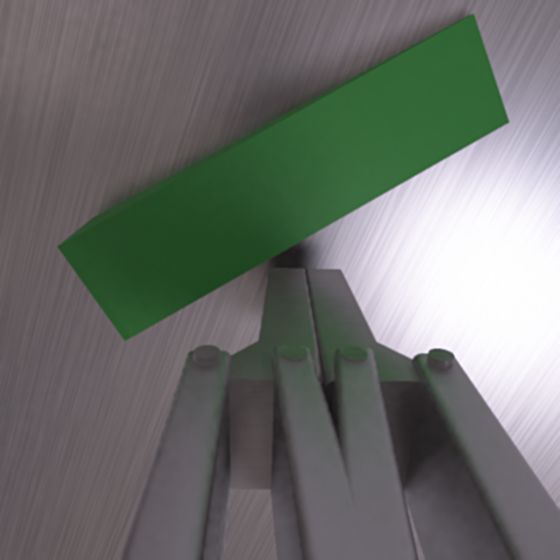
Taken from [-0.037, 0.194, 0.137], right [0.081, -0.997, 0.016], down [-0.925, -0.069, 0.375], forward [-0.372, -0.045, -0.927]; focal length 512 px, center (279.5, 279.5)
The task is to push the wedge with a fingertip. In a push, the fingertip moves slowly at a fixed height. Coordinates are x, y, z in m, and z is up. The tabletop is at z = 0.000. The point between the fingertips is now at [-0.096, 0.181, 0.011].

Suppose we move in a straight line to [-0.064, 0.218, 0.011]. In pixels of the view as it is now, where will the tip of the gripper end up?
[166, 182]

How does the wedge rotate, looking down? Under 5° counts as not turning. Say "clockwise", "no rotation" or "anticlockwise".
clockwise
